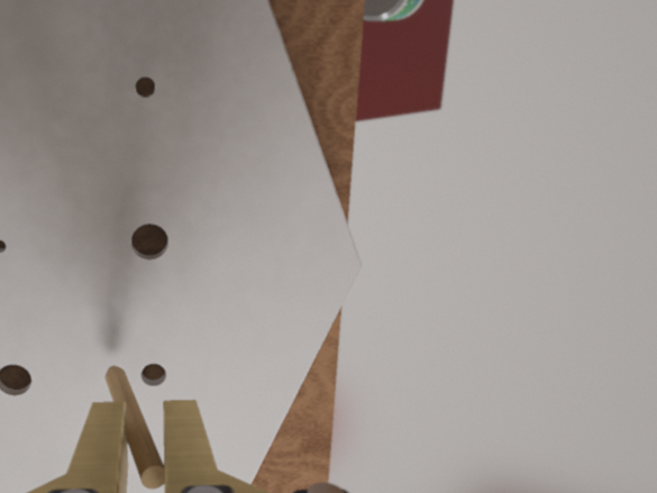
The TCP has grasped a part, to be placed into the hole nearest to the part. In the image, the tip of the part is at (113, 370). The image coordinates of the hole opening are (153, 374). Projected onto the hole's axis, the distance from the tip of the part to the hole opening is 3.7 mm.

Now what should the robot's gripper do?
Tilt the part's rear end 11° left, pivoting on its tip. Move the part 0.008 m right and 0.003 m farther from the camera. Then guide it straight in.
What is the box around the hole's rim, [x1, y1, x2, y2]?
[141, 363, 166, 385]
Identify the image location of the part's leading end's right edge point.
(119, 370)
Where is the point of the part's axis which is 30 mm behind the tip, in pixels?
(144, 453)
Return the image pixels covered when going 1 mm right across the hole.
4.9
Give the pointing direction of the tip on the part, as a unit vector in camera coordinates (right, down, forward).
[-0.25, -0.35, 0.91]
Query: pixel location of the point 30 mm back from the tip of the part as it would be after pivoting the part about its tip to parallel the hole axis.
(108, 457)
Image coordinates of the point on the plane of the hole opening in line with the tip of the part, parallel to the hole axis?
(113, 362)
